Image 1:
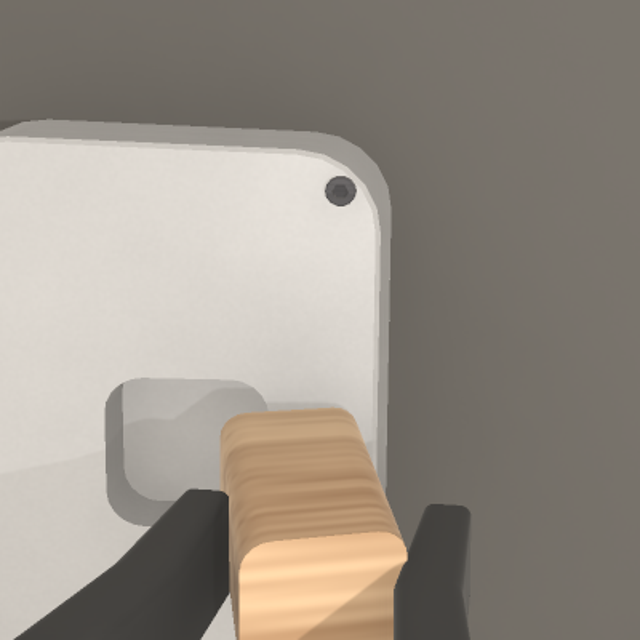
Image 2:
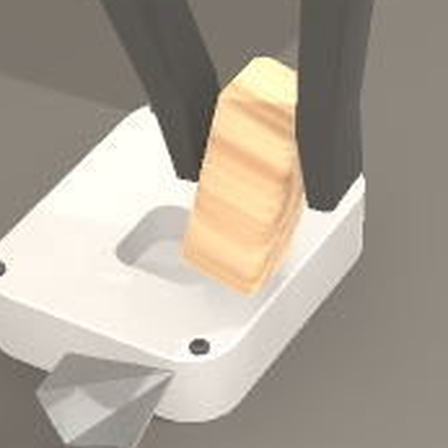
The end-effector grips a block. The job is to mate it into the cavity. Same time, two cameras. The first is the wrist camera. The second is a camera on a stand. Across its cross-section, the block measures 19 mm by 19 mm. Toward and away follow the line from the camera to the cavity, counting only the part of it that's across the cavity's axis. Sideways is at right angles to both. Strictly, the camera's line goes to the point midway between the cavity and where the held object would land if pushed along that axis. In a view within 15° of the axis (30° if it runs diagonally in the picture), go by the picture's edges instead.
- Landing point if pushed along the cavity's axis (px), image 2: x=235, y=268
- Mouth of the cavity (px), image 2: x=178, y=244
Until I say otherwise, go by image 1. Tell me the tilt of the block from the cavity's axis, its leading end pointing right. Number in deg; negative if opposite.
-13
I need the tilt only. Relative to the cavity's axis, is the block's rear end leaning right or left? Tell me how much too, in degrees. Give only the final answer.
Right, 13°
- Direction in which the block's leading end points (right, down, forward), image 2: [-0.21, 0.52, 0.83]
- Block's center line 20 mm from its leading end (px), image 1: x=304, y=529
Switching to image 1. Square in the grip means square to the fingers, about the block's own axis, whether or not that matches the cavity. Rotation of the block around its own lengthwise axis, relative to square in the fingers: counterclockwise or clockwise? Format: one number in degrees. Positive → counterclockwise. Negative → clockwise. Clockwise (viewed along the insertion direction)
0
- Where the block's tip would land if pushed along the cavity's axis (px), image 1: x=294, y=461
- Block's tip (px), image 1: x=289, y=472
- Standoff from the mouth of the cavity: 4.2 mm
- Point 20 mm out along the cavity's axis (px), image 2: x=174, y=167
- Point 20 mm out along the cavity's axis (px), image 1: x=152, y=508
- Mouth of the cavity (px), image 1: x=187, y=453
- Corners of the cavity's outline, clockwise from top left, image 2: x=160, y=199, x=249, y=231, x=196, y=290, x=105, y=256
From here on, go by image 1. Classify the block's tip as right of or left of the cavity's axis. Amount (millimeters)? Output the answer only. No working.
Right, 14.0 mm
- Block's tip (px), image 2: x=235, y=252
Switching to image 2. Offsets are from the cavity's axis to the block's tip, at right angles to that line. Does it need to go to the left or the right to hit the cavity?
left
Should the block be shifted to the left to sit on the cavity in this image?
Yes
